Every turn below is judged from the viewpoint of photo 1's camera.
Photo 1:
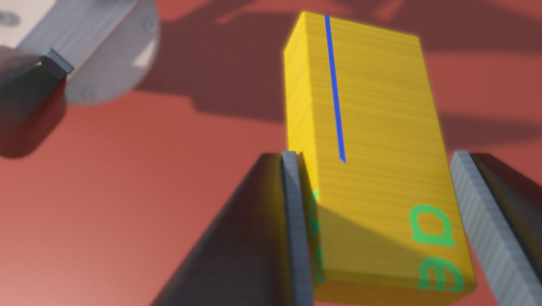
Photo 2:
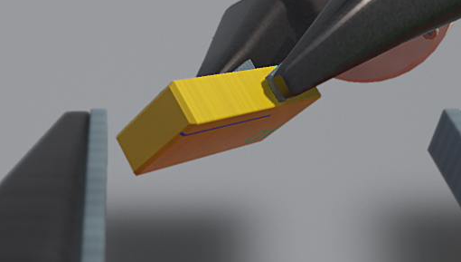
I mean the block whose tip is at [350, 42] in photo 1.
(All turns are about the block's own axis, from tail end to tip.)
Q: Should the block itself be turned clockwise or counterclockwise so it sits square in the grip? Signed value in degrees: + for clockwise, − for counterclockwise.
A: -15
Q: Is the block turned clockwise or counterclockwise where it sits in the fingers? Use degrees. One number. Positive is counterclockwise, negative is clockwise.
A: -15
